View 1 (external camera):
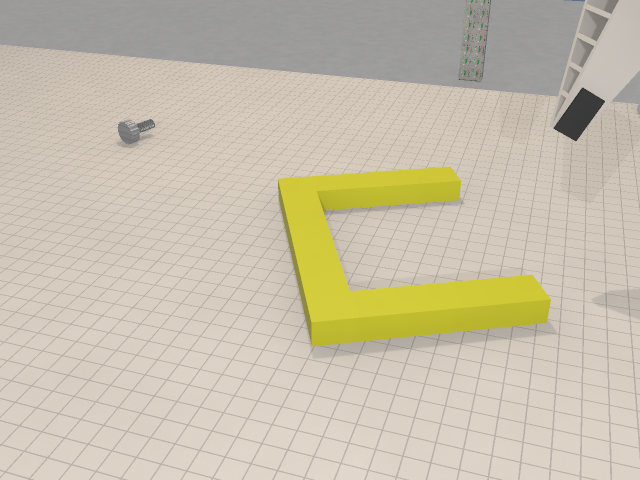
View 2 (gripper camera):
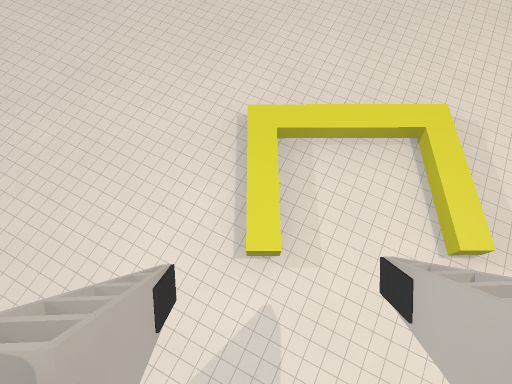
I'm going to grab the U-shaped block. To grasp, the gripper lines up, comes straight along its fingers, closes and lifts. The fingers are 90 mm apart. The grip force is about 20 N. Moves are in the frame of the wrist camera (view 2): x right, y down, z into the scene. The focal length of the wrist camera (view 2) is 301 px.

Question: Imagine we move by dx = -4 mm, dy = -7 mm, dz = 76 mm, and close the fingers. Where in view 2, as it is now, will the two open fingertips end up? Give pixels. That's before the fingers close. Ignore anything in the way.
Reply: (198, 238) and (328, 234)

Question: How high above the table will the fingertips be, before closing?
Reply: 12 mm

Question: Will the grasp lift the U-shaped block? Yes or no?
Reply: Yes
